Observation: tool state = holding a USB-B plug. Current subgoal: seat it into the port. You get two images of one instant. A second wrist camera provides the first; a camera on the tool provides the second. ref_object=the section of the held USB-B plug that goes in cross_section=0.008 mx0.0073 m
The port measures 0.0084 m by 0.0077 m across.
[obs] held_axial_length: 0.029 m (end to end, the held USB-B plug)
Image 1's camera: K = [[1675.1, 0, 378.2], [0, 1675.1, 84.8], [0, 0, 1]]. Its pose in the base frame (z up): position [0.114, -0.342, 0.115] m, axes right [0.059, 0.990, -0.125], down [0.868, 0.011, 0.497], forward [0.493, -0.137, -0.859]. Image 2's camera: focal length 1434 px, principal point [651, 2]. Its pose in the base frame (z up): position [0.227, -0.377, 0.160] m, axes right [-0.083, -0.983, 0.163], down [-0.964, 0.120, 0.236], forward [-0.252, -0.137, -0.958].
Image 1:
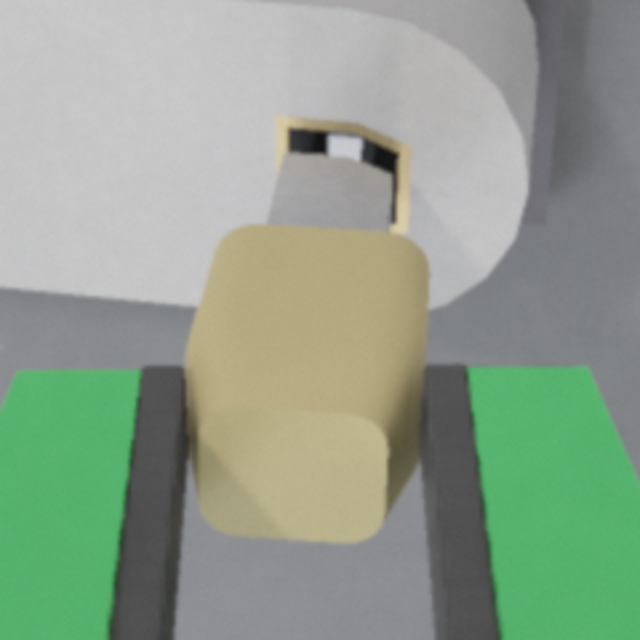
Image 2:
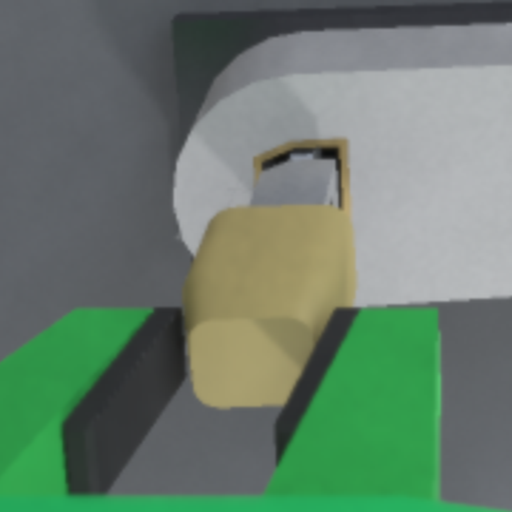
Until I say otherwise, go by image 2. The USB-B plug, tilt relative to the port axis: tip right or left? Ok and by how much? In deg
right, 2 degrees
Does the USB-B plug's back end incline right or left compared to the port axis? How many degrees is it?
left, 2 degrees
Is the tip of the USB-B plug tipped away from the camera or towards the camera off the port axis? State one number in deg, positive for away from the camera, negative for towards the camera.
-7
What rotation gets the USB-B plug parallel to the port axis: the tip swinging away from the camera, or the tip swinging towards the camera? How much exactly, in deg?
away, 7 degrees
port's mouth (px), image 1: [342, 183]
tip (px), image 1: [337, 207]
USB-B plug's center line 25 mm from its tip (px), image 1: [299, 429]
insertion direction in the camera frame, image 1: [0.12, -0.50, 0.86]
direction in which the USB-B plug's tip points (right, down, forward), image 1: [0.06, -0.41, 0.91]
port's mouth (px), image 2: [303, 187]
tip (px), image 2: [300, 195]
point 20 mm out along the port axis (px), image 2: [286, 269]
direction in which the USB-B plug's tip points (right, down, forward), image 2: [-0.10, -0.34, 0.94]
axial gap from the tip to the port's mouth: 2.7 mm
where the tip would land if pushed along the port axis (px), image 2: [302, 185]
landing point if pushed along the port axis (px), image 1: [342, 185]
